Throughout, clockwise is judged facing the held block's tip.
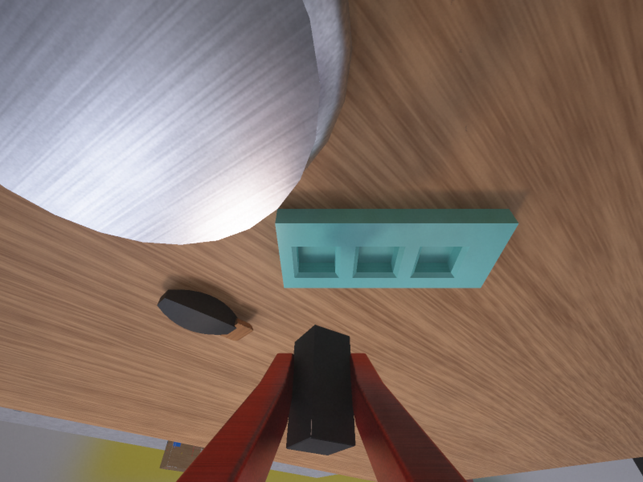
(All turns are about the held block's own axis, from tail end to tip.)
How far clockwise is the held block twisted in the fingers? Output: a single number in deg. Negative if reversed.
-32
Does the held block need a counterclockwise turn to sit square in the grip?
no
